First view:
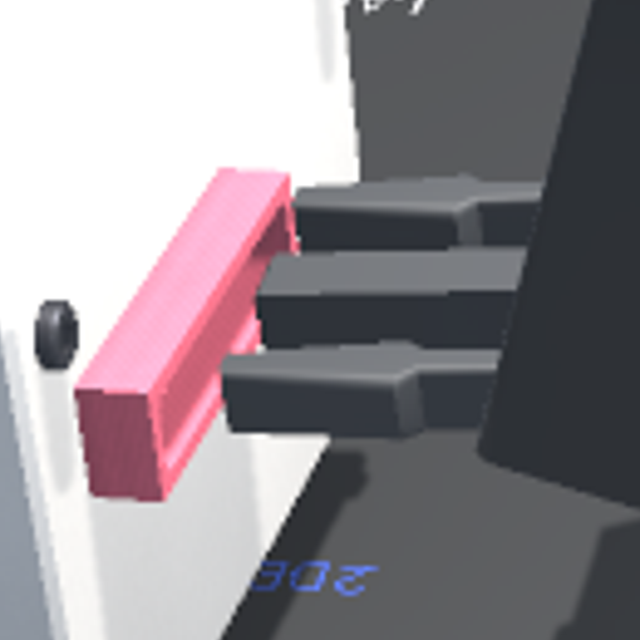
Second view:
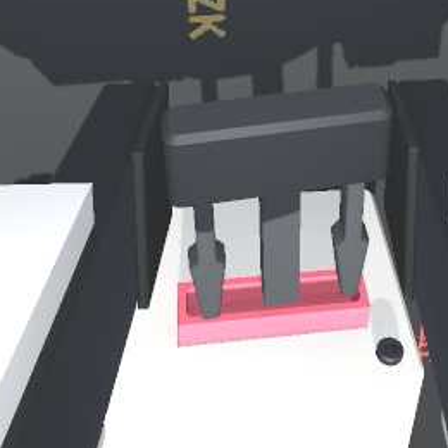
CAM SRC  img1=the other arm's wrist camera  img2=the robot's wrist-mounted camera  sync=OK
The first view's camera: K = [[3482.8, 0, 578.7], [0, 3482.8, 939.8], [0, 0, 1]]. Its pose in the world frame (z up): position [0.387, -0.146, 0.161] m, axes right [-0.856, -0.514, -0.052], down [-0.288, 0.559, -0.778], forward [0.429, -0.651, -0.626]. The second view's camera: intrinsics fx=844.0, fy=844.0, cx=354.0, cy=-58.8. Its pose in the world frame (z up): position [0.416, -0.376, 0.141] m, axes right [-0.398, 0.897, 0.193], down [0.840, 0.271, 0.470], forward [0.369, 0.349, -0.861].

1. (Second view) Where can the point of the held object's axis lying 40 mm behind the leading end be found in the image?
(278, 119)

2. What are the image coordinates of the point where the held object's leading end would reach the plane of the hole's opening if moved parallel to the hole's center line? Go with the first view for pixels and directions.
(222, 302)

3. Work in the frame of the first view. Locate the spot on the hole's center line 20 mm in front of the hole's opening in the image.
(498, 349)

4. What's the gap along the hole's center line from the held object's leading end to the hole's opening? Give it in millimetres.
3.2 mm

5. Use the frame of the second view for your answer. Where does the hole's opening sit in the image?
(274, 294)

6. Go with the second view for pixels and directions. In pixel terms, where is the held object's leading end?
(279, 293)

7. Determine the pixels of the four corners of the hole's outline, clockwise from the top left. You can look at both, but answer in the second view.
(185, 288), (355, 273), (361, 301), (186, 317)

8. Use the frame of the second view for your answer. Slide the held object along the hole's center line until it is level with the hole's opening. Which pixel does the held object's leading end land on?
(278, 306)

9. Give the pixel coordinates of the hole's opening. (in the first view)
(228, 331)

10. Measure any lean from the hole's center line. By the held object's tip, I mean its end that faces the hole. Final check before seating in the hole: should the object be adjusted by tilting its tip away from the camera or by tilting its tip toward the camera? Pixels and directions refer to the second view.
It should be adjusted by tilting its tip 4° toward the camera.

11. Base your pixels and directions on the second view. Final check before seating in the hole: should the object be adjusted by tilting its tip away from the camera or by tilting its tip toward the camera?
It should be adjusted by tilting its tip 4° toward the camera.

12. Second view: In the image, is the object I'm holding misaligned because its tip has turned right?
Yes

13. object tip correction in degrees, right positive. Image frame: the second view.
-4

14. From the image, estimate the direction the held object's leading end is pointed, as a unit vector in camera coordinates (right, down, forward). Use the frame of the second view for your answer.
[-0.04, 0.85, 0.52]

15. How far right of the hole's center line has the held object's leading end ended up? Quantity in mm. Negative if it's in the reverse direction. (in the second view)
1.0

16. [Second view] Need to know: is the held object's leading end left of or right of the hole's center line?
Right

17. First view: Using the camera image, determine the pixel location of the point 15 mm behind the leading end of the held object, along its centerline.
(471, 302)

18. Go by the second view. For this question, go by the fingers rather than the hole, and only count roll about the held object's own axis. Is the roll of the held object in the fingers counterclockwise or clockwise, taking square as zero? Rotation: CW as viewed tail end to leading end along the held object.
Counterclockwise

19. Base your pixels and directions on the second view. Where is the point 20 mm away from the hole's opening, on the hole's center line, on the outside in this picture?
(281, 210)

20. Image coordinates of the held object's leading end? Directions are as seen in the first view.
(265, 305)

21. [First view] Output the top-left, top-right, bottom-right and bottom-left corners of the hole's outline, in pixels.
(285, 196), (293, 268), (167, 475), (156, 400)

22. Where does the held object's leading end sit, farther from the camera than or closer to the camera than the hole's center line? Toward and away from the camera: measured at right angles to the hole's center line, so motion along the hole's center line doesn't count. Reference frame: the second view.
Closer

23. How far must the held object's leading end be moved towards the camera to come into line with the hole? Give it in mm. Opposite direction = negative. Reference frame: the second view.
-2.4
